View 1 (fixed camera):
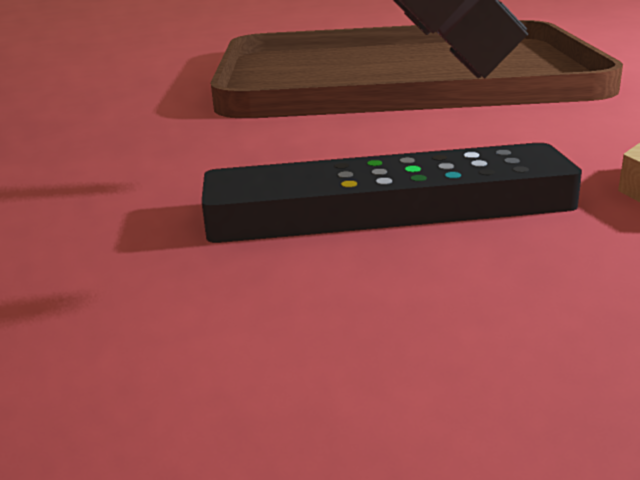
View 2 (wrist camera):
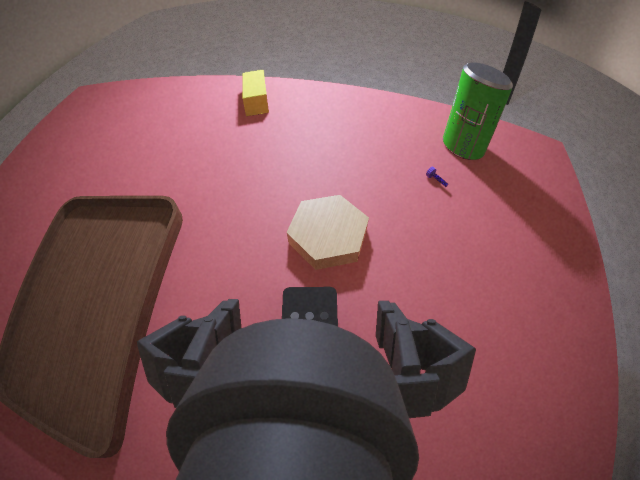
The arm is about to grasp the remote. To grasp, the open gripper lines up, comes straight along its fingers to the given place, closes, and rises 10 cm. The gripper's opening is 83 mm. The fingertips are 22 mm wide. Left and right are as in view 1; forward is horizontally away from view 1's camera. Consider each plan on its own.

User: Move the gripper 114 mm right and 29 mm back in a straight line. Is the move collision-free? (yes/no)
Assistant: yes

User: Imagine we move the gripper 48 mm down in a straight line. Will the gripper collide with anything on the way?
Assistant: No.

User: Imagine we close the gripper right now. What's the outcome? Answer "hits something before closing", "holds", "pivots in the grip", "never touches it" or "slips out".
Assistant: never touches it

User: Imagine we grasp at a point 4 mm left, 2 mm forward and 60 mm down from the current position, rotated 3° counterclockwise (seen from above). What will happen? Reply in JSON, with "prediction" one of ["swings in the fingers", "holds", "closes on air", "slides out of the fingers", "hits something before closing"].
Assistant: {"prediction": "holds"}

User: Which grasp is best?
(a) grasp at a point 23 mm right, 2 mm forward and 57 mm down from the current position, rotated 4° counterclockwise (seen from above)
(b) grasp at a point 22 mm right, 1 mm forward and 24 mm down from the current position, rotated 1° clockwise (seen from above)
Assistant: (a)
